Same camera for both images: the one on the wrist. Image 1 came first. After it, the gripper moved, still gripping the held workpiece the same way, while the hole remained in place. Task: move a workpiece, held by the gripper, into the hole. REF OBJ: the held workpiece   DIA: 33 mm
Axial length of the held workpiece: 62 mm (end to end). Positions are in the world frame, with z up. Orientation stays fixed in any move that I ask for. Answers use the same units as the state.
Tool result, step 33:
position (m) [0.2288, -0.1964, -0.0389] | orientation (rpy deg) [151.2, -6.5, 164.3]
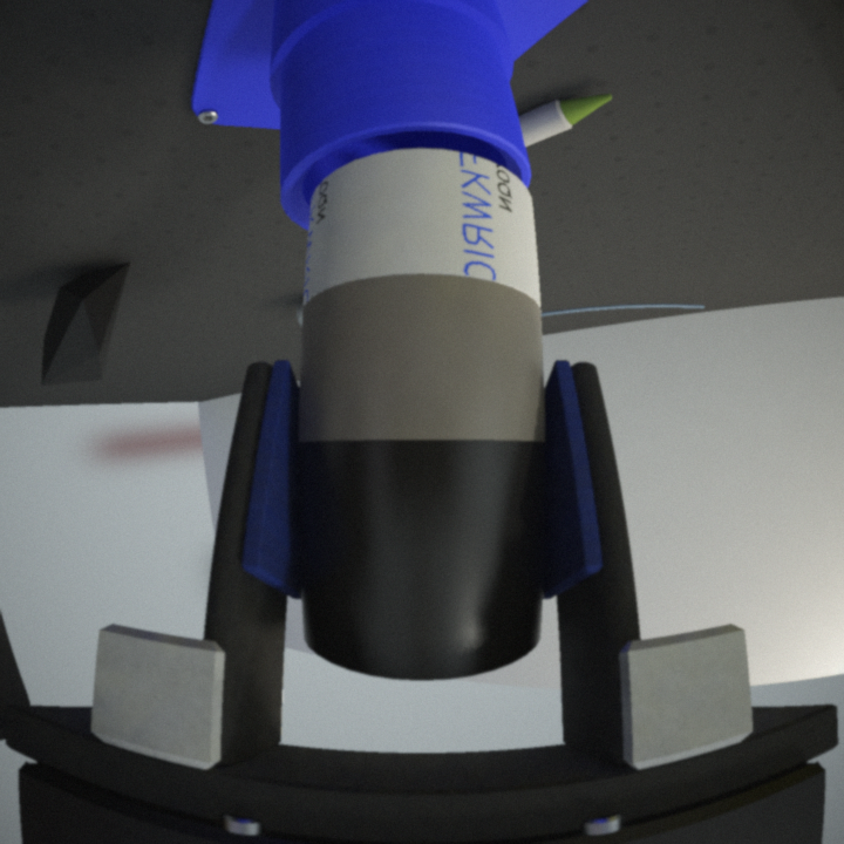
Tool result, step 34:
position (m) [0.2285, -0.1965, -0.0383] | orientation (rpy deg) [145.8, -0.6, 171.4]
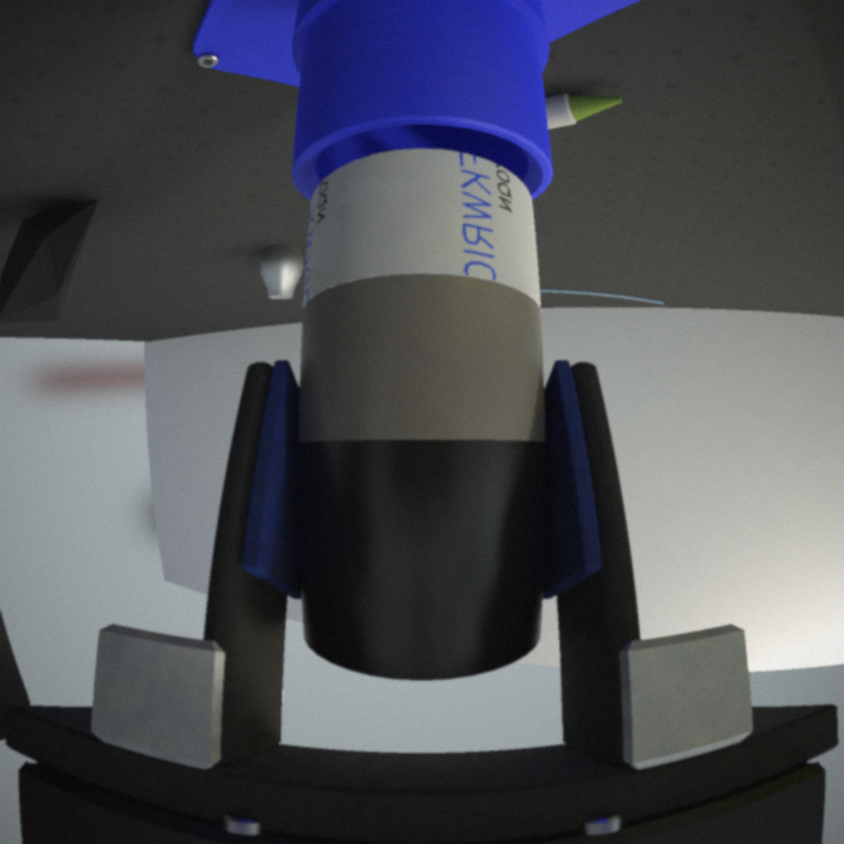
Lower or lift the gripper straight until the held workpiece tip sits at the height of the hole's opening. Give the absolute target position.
[0.2285, -0.1965, -0.0439]
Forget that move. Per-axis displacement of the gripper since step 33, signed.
[-0.0003, -0.0001, 0.0006]
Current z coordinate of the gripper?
-0.0383
